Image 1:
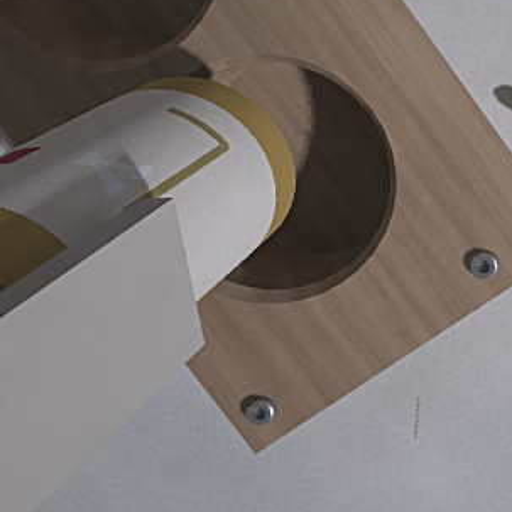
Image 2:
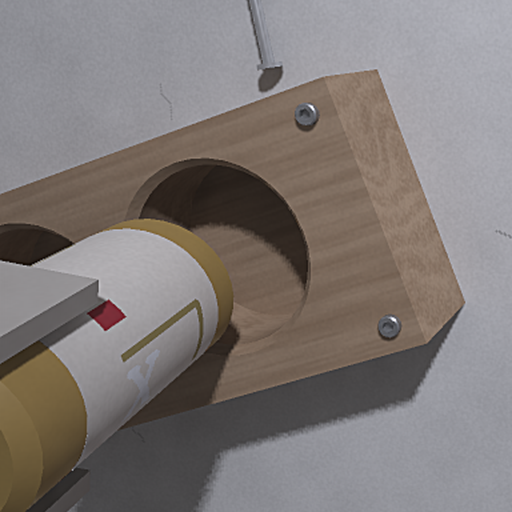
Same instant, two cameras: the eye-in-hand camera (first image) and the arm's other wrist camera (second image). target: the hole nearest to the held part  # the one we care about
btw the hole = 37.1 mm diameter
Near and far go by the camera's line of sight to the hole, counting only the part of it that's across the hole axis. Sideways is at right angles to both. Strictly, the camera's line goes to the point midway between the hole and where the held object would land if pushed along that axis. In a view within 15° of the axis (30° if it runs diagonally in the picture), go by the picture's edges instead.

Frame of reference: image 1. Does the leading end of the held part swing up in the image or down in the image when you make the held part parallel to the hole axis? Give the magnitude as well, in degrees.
Down, 6 degrees

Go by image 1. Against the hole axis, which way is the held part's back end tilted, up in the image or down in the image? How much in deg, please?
Down, 6 degrees

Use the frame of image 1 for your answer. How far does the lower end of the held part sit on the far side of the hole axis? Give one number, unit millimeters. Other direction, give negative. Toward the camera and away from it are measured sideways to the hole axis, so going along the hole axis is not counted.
2.0

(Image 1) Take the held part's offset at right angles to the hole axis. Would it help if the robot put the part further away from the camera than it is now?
No

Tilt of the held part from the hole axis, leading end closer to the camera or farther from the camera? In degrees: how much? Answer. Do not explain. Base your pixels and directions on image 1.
Closer, 6 degrees

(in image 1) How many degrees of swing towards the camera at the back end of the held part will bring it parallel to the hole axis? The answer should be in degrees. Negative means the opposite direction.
6
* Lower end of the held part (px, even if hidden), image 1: (206, 162)
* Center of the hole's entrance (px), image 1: (265, 180)
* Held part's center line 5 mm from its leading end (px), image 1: (183, 177)
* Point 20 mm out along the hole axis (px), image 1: (181, 229)
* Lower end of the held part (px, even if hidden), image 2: (163, 286)
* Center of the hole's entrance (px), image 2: (214, 258)
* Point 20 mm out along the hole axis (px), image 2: (129, 298)
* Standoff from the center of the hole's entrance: 6.2 mm
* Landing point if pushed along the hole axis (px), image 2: (188, 274)
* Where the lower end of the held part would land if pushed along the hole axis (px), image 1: (232, 149)

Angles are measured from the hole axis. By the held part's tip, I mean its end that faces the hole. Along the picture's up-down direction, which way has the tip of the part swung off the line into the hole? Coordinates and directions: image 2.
Upward

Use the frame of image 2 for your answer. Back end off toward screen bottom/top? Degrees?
Toward screen bottom, 7°
